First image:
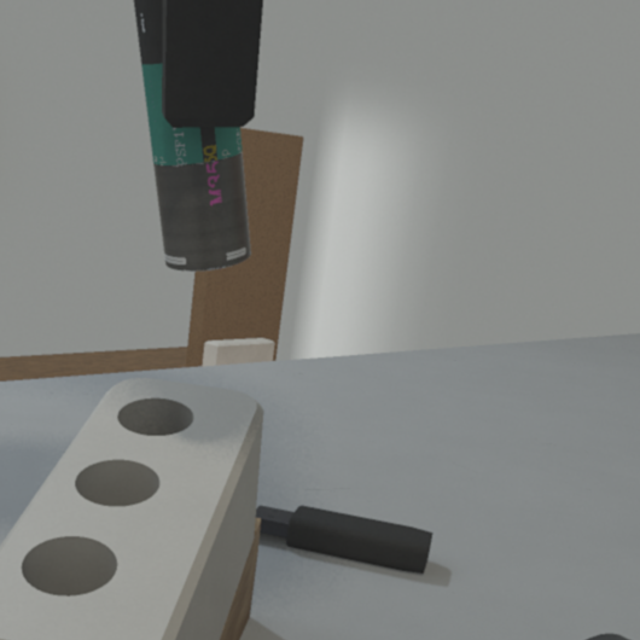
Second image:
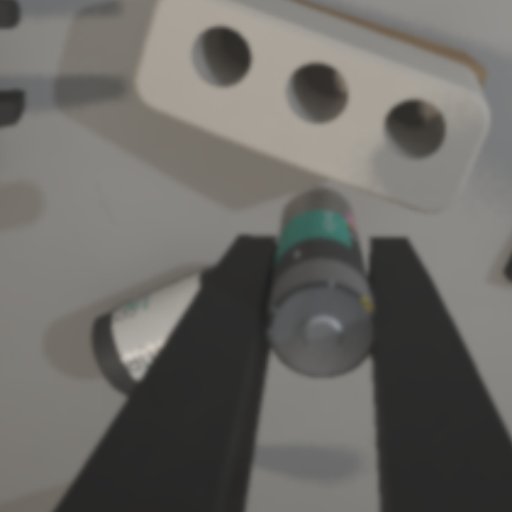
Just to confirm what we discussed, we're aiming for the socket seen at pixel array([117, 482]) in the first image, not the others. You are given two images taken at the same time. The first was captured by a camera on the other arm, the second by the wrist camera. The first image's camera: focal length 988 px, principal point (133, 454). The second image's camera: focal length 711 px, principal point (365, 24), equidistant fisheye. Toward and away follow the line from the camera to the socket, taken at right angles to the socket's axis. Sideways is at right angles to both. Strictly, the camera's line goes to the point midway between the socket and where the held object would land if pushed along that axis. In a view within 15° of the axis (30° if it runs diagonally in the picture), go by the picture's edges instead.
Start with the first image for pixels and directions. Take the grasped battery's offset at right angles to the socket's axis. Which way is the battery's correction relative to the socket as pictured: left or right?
Left
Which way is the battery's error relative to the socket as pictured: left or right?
Right
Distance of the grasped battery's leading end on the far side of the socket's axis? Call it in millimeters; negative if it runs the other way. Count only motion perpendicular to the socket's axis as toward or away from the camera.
+7
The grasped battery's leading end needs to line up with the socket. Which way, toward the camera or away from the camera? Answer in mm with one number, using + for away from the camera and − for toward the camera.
-7
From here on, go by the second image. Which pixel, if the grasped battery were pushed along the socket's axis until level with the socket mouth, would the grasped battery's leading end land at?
(339, 155)
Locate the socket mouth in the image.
(317, 93)
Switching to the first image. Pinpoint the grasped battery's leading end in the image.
(208, 260)
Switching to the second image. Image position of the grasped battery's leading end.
(317, 221)
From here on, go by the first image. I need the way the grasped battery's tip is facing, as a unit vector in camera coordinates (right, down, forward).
[0.13, 0.90, 0.40]
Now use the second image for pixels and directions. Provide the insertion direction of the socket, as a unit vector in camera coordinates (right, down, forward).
[0.07, -0.14, 0.99]
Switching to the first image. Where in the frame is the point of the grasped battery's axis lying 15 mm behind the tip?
(198, 169)
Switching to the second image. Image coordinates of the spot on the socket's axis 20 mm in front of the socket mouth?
(304, 115)
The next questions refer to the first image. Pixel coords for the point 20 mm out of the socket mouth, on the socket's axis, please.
(116, 385)
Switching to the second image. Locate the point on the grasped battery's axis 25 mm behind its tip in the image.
(319, 265)
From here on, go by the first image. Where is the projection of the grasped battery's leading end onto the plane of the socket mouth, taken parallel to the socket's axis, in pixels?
(200, 464)
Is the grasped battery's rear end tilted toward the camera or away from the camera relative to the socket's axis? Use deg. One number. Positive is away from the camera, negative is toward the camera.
+8
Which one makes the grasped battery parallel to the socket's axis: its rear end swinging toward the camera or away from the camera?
toward
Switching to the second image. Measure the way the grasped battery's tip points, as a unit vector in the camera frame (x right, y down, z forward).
[-0.08, -0.02, 1.00]
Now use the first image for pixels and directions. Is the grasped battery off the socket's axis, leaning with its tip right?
yes
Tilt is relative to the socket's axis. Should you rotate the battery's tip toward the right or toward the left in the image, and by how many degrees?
Toward the left, 8°
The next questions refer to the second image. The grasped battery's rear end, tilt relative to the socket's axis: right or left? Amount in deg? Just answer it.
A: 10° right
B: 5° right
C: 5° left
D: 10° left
B
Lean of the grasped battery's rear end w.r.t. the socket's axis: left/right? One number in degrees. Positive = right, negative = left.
+5
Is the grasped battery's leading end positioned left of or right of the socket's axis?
right
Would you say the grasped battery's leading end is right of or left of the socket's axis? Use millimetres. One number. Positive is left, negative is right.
-11
